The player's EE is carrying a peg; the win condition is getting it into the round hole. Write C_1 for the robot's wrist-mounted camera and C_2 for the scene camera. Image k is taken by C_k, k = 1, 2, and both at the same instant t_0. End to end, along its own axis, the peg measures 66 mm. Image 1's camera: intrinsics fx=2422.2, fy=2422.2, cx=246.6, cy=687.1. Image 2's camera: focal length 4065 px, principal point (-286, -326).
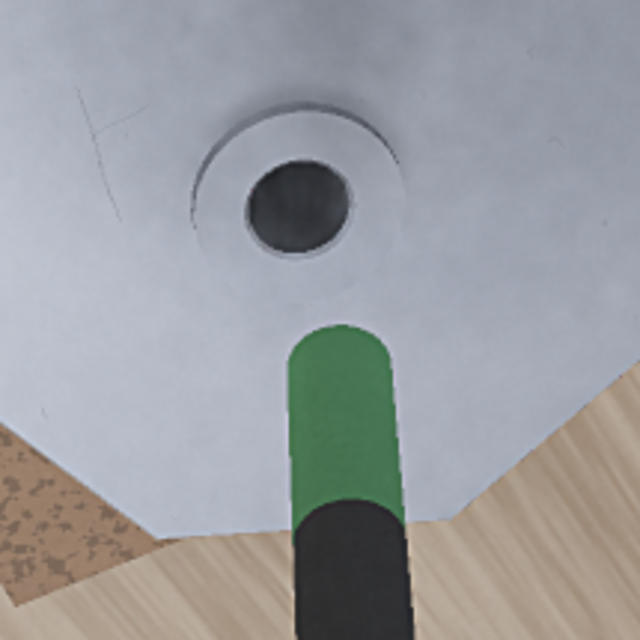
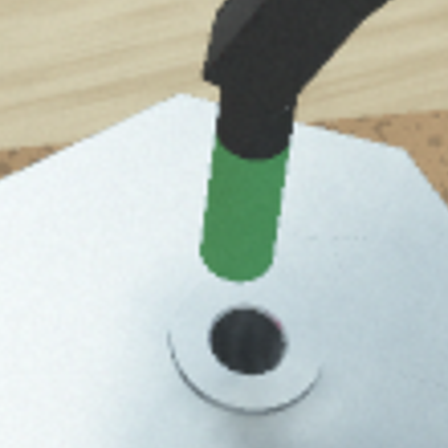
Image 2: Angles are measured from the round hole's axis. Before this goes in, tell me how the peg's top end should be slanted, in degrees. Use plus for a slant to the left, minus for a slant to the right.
-4°

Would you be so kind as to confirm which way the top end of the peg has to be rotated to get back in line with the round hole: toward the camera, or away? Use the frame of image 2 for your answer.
Toward

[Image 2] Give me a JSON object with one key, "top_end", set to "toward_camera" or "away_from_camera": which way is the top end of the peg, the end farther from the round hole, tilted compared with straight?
{"top_end": "away_from_camera"}

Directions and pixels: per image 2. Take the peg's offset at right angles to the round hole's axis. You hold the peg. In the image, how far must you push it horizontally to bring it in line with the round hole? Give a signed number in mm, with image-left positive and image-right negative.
-3.9 mm
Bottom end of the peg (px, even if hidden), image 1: (338, 361)
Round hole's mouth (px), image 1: (299, 210)
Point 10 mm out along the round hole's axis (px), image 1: (317, 265)
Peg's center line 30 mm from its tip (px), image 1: (352, 594)
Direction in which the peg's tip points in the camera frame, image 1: [-0.01, -0.68, 0.73]
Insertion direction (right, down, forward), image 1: [-0.13, -0.63, 0.77]
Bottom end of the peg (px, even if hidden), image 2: (235, 258)
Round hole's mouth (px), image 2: (248, 339)
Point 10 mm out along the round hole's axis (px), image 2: (258, 300)
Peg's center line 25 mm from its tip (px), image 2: (254, 125)
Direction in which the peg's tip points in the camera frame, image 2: [0.00, 0.71, 0.70]
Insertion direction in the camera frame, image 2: [-0.03, 0.61, 0.79]
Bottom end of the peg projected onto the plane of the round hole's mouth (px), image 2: (216, 335)
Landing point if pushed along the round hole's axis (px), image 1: (304, 249)

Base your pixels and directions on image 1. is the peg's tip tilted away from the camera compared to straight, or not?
no
